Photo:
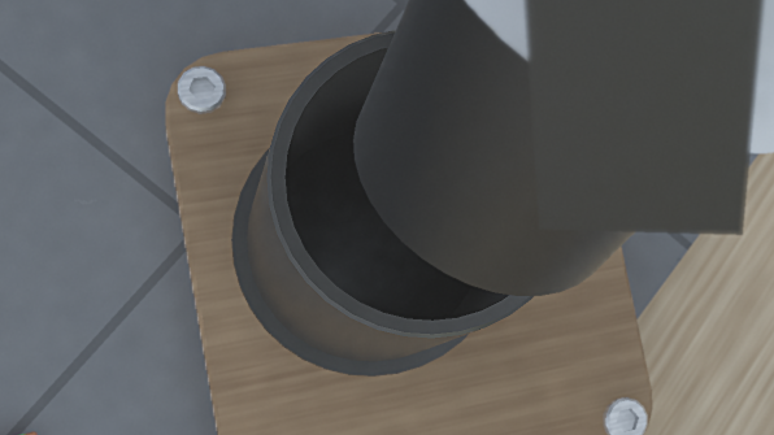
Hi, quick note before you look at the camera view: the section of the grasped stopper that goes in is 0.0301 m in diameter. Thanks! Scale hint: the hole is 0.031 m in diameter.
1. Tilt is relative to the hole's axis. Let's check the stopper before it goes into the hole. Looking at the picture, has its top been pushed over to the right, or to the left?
Right
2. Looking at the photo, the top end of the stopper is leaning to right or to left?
right
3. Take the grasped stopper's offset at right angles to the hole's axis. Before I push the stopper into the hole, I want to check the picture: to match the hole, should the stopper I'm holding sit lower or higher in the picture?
higher
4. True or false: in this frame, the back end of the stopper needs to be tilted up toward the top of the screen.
False
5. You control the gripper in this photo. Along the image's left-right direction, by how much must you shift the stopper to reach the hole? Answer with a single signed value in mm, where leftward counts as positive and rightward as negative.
+2.0 mm
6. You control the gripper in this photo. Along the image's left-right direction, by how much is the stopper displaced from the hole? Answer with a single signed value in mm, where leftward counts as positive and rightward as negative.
-2.0 mm
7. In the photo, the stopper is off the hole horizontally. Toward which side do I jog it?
The left side
